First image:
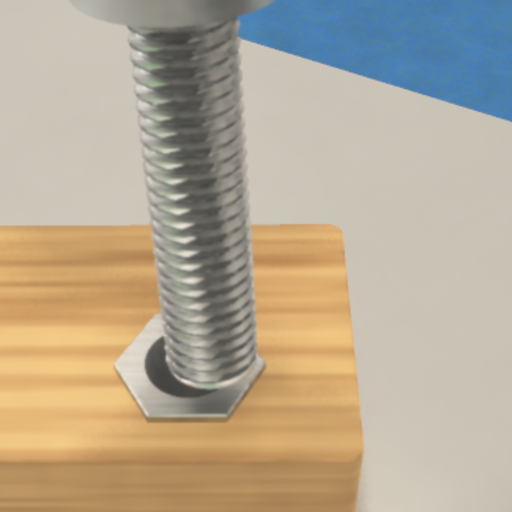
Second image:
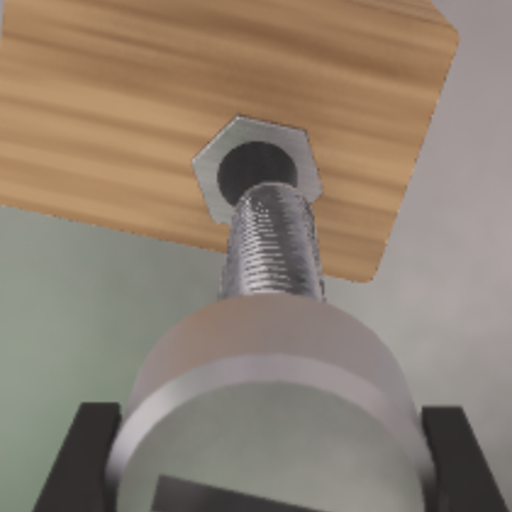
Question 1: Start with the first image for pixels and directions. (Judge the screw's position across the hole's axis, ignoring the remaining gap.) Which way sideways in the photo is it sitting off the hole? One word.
right

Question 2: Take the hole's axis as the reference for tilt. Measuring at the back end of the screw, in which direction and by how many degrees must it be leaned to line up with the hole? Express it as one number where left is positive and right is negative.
-2°

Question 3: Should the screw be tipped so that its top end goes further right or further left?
right

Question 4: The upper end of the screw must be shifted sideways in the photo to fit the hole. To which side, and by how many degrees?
Right, 2°

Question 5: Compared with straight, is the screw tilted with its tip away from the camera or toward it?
It's tilted with its tip toward the camera.

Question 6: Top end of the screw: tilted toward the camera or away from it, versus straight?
Away

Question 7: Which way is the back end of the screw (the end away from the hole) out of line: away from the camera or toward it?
Away from the camera

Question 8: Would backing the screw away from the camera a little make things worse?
No
